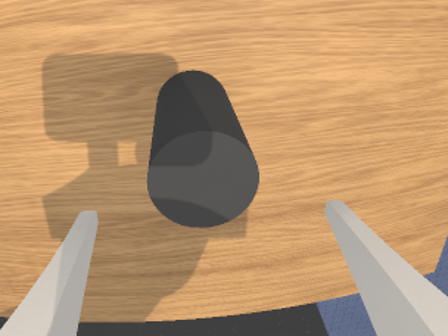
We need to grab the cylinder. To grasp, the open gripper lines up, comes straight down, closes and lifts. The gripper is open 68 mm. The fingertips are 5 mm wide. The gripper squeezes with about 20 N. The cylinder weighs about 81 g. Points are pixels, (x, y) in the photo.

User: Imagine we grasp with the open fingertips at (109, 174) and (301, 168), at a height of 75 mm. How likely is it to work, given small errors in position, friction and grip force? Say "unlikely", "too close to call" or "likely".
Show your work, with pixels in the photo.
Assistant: Way in: clear.
The fingers overlap it by 5 mm from their tips.
Width at the pads: 37 mm
Once gripped, the pads press on it head-on.
Weight: about 81 g
Center of mass: (196, 135), 1 mm horizontally from the middle of where it's gripped
The pads can hold that.
Answer: likely
